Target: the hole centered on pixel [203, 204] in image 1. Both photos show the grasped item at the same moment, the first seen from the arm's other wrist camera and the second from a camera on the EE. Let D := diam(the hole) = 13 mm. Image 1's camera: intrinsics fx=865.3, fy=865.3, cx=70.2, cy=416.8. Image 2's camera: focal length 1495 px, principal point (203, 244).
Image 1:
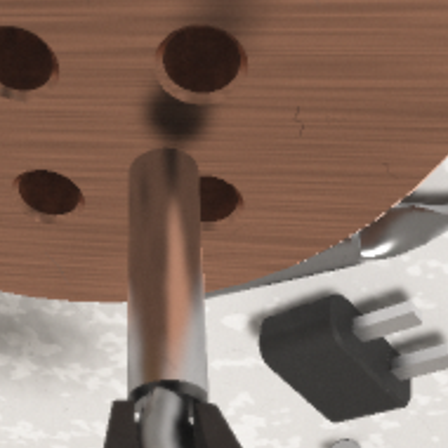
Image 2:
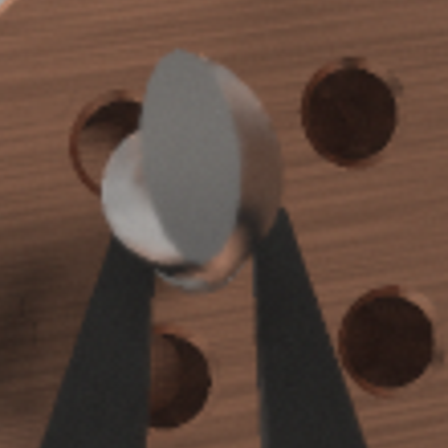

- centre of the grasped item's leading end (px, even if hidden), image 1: (163, 168)
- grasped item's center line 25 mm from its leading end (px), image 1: (165, 279)
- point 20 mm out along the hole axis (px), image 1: (190, 284)
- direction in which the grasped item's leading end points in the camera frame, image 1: [0.04, -0.88, 0.47]
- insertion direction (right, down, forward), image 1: [0.20, -0.86, 0.47]
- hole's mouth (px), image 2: (127, 146)
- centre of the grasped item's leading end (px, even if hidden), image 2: (197, 247)
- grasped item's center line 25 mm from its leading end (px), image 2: (196, 236)
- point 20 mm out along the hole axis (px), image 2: (145, 129)
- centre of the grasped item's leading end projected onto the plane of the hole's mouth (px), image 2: (190, 248)
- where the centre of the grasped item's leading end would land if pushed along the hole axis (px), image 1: (168, 145)
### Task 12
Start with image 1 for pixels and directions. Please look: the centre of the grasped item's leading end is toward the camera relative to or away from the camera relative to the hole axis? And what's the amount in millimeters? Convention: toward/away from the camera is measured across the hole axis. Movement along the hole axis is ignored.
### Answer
toward, 13.7 mm
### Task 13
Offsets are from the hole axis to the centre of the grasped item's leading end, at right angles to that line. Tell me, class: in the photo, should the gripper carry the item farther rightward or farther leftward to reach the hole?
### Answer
It should carry it farther rightward.
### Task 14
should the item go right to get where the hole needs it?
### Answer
yes
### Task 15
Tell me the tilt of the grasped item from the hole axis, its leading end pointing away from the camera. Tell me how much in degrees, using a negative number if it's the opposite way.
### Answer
-1
